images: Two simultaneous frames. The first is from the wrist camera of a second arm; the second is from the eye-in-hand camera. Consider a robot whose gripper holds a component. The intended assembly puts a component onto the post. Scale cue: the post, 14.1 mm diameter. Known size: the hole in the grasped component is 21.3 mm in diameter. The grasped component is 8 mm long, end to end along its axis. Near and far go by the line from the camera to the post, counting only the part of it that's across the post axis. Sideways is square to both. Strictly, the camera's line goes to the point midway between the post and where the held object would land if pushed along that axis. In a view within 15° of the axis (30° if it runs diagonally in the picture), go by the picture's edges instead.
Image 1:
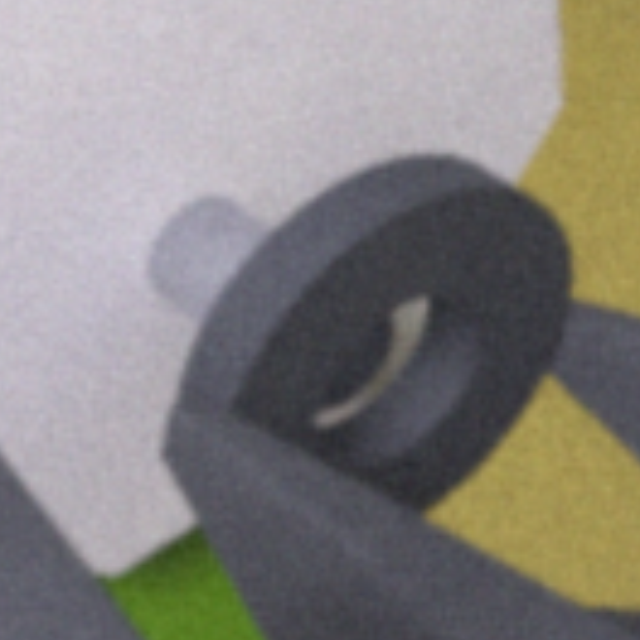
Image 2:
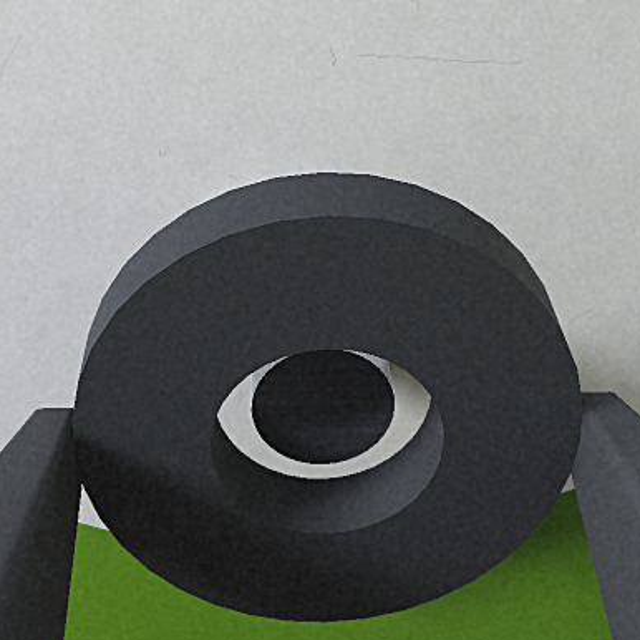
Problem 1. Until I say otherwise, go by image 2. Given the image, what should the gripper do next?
It's lined up and straight, so guide it straight on.
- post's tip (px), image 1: [343, 358]
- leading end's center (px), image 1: [347, 345]
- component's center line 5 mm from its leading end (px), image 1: [378, 368]
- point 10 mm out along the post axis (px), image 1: [405, 405]
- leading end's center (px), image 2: [322, 394]
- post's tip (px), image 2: [323, 408]
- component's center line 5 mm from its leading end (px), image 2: [325, 425]
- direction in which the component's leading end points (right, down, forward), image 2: [-0.01, -0.62, 0.78]
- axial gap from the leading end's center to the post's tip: 0.1 mm
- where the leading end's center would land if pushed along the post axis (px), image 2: [322, 393]
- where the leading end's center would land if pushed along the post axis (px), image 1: [346, 344]

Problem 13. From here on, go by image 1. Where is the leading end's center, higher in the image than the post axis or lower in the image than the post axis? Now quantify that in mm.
higher, 1.4 mm

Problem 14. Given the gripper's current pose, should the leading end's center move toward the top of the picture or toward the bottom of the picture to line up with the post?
down
